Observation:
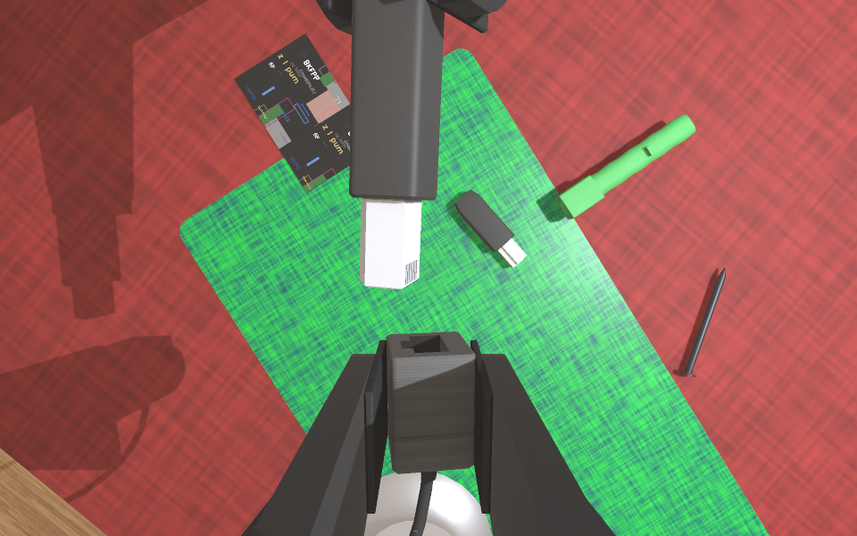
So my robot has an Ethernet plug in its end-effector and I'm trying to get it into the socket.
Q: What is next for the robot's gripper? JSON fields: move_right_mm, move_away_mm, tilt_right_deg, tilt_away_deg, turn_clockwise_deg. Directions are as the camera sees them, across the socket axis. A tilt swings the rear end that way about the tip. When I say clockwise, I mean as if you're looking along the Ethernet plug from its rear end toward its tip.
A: {"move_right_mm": 6.6, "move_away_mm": 12.6, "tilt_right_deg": -3, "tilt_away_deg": 0, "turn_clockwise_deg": -21}
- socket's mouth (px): (428, 343)
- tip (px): (393, 283)
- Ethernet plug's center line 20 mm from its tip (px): (396, 170)
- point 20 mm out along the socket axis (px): (427, 249)
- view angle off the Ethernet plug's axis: 80°
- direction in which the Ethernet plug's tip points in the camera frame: [-0.04, 0.99, 0.15]
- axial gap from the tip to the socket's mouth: 15.2 mm
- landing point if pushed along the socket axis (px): (394, 364)
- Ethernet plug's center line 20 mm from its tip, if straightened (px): (391, 170)
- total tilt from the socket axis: 3°
